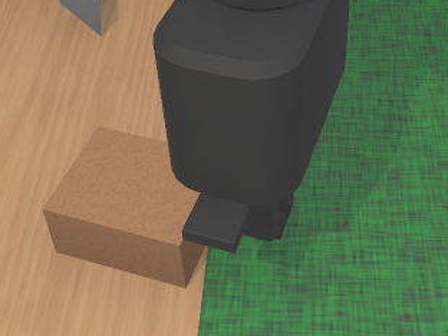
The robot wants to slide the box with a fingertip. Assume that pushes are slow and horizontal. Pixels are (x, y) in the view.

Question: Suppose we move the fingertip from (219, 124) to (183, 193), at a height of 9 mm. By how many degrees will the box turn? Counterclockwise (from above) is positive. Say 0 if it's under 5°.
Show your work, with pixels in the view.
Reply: In the view, it goes mostly down.
The center of mass is at (140, 203). Projected to the push's height, it's at (142, 212).
The push's line passes right of the center of mass.
Pushing down, right of the center of mass, turns it clockwise.
Answer: -15
